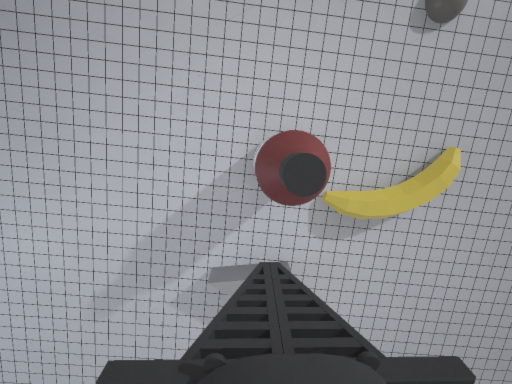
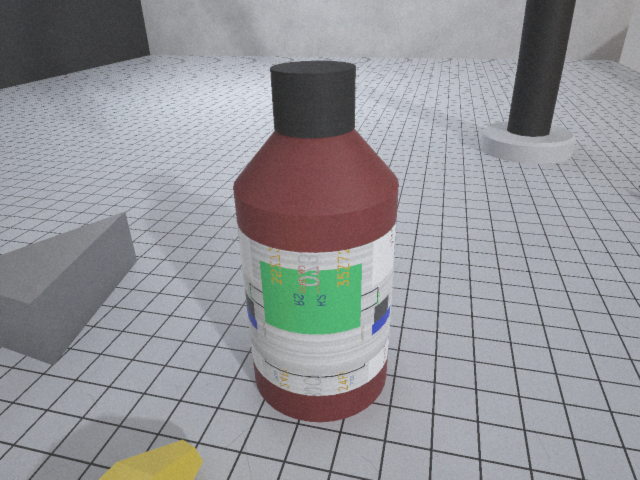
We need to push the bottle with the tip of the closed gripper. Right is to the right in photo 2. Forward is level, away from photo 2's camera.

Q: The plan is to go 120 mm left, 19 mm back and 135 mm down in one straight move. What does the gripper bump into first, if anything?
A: Nothing
